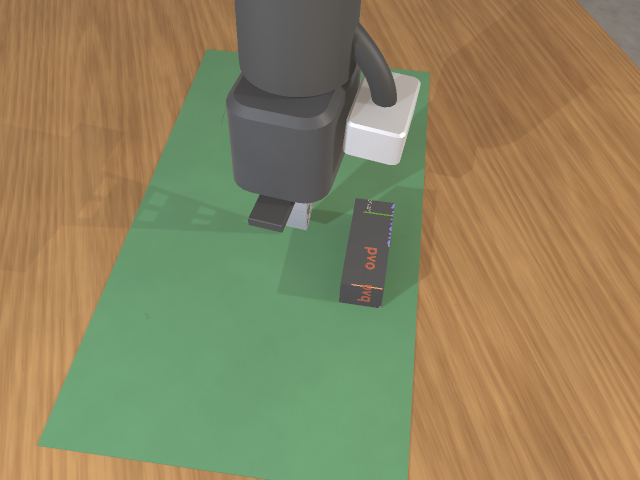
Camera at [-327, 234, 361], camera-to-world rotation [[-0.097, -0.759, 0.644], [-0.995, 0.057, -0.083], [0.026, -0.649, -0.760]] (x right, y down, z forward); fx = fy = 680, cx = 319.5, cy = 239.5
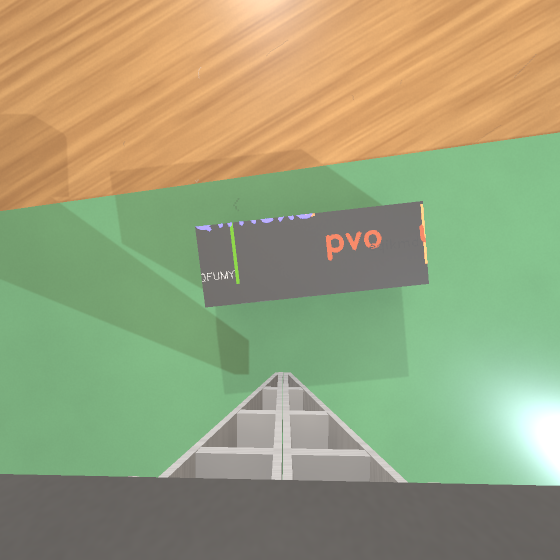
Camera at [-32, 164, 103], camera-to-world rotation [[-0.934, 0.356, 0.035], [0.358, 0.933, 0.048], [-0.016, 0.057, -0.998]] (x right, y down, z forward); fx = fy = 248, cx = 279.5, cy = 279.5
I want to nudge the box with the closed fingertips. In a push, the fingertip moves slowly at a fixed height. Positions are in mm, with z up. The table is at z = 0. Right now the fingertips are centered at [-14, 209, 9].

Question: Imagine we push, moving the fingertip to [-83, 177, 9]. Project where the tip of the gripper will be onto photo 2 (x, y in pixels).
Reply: [423, 249]

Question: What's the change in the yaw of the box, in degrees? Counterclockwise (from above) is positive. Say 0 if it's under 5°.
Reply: 21

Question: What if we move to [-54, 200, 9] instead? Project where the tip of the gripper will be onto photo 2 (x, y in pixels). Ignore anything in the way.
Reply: [370, 331]
